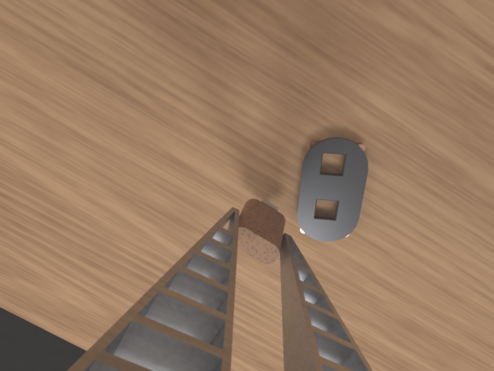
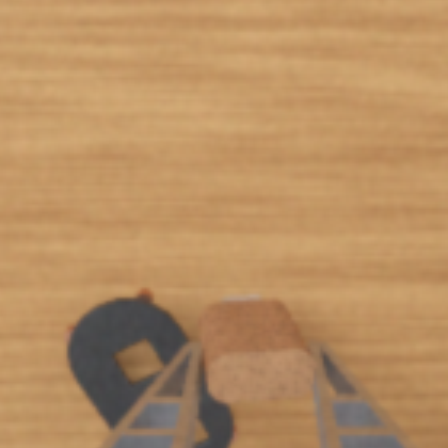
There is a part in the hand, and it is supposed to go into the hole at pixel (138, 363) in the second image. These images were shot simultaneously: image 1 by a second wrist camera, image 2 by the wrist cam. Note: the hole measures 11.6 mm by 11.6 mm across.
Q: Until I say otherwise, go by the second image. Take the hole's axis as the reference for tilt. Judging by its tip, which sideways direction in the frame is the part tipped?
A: Left
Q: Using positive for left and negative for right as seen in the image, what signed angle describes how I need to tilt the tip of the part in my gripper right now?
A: -4°
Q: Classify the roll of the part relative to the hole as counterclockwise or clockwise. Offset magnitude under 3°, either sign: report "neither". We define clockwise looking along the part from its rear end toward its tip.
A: Clockwise
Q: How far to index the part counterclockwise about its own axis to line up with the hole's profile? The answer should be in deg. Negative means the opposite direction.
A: 26
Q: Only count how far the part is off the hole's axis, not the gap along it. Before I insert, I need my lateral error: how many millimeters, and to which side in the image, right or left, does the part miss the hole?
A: 28 mm, right
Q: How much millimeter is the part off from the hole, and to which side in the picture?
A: 28 mm to the right
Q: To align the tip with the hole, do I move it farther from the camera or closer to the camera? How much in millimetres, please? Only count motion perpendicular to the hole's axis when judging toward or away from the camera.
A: Farther, 20 mm
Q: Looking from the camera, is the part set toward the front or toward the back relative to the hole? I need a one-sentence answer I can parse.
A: It is set toward the front.
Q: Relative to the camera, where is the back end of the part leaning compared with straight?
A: Toward the camera
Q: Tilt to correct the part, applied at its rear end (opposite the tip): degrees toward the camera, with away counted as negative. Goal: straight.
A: -3°
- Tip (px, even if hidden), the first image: x=265, y=209
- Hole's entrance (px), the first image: x=326, y=209
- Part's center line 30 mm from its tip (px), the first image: x=257, y=237
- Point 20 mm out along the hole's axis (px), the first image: x=331, y=227
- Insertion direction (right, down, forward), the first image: [0.11, -0.37, 0.92]
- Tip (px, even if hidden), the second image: x=241, y=312
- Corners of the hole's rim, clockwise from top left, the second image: x=111, y=356, x=145, y=339, x=165, y=370, x=131, y=387
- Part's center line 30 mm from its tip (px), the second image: x=256, y=360
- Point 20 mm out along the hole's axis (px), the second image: x=130, y=401
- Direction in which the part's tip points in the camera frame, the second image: [-0.10, -0.30, 0.95]
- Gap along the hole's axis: 3 mm
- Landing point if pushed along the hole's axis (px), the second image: x=240, y=308
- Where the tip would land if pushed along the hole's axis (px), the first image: x=266, y=207
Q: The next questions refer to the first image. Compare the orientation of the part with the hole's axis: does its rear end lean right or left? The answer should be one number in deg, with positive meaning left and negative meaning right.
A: 5
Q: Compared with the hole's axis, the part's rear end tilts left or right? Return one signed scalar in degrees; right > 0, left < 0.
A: -5
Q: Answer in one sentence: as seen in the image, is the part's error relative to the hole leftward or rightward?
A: Its error is leftward.
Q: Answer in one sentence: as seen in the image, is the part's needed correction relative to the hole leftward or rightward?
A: Its needed correction is rightward.
